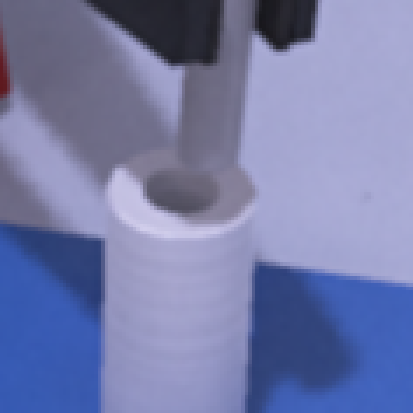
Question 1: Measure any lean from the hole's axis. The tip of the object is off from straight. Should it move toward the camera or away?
away

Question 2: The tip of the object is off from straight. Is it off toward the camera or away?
toward

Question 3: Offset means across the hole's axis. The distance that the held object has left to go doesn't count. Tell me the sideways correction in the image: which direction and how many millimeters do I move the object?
Left, 3.2 mm

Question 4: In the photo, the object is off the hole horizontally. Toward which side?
The right side

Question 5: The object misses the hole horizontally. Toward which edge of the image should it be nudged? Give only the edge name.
left

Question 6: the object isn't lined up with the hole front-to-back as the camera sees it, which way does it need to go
back, away from the camera

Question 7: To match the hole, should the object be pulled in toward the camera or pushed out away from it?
Pushed out
